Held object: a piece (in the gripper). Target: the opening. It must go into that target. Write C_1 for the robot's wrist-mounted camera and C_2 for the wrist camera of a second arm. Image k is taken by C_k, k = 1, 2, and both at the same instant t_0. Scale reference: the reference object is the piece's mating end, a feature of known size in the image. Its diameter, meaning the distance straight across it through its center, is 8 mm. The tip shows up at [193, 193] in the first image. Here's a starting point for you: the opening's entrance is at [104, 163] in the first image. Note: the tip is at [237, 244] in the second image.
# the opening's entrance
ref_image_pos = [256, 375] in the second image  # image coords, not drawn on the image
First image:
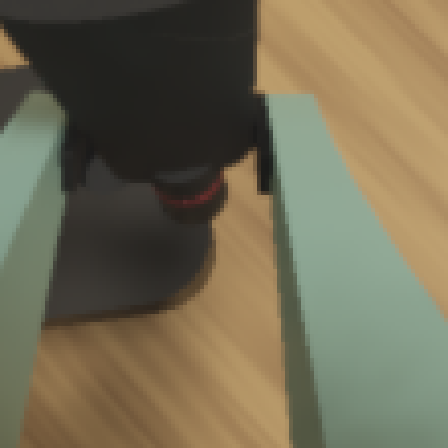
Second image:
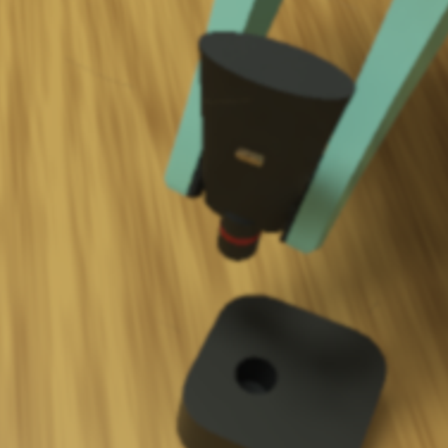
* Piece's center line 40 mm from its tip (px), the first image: [136, 23]
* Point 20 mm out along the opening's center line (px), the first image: [80, 128]
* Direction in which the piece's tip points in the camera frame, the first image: [0.08, 0.54, 0.84]
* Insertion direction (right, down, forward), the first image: [0.02, 0.39, 0.92]
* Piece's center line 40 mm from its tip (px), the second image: [267, 103]
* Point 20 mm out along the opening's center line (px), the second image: [274, 323]
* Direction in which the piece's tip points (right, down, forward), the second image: [0.06, 0.34, 0.94]
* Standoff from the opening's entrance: 24.1 mm
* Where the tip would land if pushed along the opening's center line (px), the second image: [220, 313]
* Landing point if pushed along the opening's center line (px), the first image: [205, 225]
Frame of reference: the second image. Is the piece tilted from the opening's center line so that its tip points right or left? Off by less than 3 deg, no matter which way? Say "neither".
neither
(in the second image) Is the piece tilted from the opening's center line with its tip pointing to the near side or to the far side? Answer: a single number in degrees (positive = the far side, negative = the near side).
10
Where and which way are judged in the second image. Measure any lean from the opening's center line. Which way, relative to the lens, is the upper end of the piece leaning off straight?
Toward the lens
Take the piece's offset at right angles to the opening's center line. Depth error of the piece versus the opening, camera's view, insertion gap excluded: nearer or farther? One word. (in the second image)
farther
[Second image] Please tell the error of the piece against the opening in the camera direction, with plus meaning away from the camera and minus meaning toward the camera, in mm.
+12.7 mm
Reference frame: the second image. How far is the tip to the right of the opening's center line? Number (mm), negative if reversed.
-10.8
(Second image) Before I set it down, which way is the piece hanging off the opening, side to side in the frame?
Left
